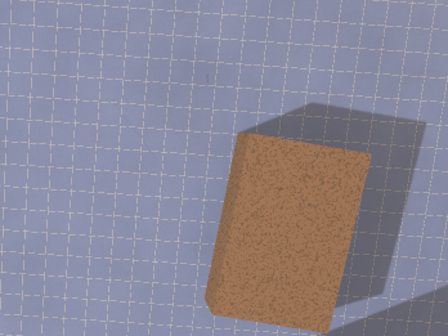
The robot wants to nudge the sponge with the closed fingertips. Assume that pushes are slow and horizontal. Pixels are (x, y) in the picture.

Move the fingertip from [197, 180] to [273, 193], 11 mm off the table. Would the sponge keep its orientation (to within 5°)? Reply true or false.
false

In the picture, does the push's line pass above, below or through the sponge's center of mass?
Above it

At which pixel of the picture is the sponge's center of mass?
[282, 231]

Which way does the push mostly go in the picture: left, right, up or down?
right
